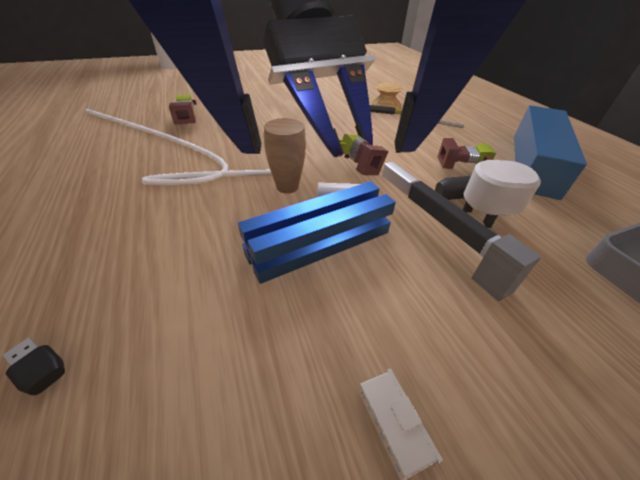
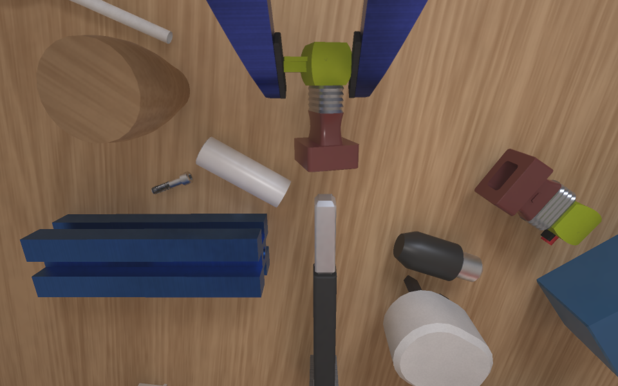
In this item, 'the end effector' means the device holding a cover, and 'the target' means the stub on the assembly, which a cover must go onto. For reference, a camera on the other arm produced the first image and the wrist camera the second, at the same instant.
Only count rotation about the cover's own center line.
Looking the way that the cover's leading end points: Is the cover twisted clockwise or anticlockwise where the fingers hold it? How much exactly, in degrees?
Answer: Anticlockwise, 16.8°

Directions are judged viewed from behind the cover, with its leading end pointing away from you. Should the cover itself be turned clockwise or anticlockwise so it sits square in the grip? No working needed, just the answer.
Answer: Clockwise

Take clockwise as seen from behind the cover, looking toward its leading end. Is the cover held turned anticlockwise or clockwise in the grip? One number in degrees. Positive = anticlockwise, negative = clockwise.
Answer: +16.8

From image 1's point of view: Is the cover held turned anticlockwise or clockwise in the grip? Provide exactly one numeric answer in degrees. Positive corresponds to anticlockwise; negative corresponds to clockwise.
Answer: -16.8
